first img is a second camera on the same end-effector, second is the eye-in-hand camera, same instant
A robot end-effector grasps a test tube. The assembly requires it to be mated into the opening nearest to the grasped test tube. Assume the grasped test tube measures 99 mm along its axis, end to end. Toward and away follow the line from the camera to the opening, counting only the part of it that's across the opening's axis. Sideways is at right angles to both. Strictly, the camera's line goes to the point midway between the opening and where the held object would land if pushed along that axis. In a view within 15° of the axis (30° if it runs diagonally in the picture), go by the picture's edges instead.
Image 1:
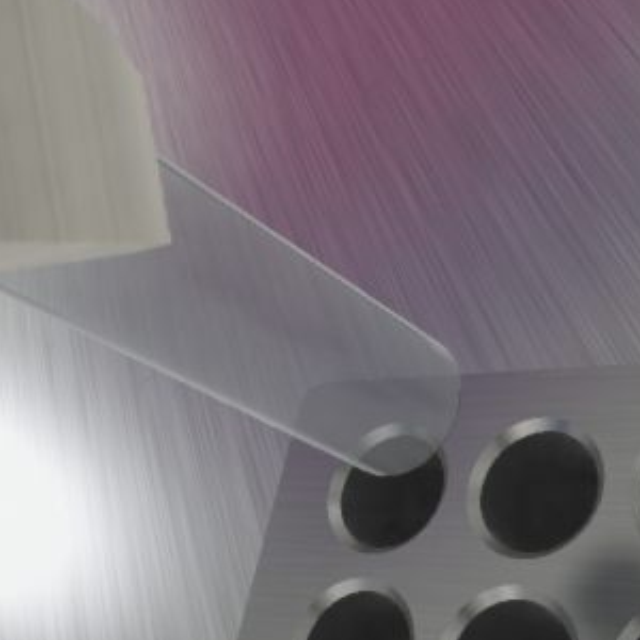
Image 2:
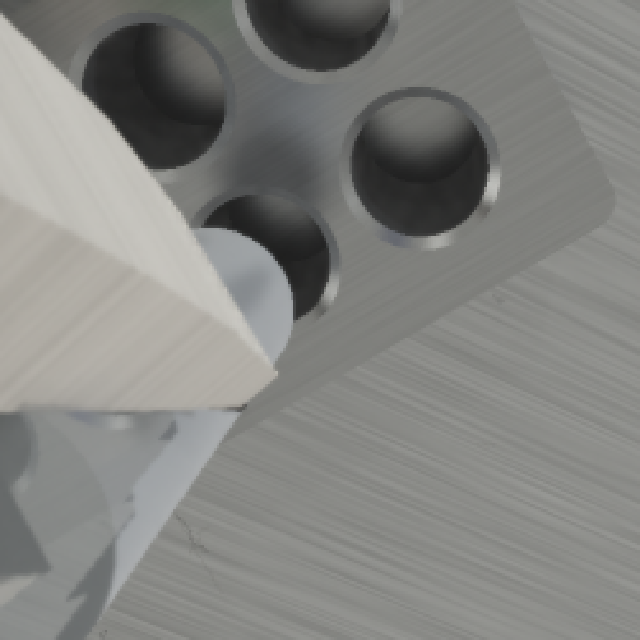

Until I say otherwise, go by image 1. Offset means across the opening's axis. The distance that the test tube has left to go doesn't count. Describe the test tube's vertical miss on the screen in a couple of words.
Too far down

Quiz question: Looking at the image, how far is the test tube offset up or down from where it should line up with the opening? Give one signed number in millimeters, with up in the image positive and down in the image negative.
-4.3 mm

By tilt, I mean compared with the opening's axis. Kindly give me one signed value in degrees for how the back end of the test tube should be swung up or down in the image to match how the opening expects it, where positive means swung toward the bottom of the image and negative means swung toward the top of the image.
-7°
